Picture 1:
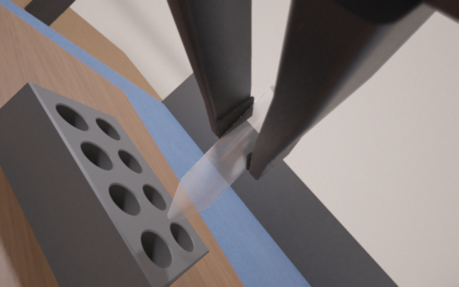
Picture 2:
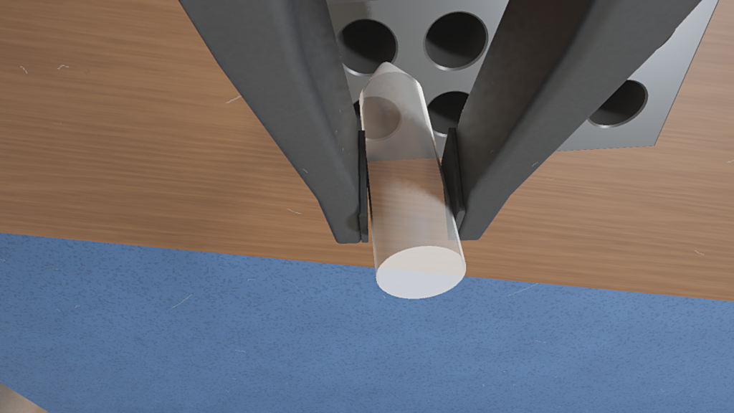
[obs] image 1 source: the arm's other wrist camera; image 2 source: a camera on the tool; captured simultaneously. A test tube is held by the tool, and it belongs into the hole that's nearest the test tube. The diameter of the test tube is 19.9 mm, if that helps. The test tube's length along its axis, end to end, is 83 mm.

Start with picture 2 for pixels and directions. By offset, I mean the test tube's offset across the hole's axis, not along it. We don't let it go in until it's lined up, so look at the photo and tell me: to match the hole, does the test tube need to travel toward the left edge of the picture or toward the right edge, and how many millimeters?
Toward the left edge, 6.9 mm
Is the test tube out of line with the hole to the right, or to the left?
right
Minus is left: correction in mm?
-6.9 mm
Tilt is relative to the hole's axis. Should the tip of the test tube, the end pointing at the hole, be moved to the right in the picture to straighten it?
Yes
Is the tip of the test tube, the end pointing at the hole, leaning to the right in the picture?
No
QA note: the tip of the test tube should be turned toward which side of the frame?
Right
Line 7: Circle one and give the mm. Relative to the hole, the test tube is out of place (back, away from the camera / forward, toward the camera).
Forward, toward the camera, 1.3 mm
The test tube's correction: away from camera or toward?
Away from the camera.
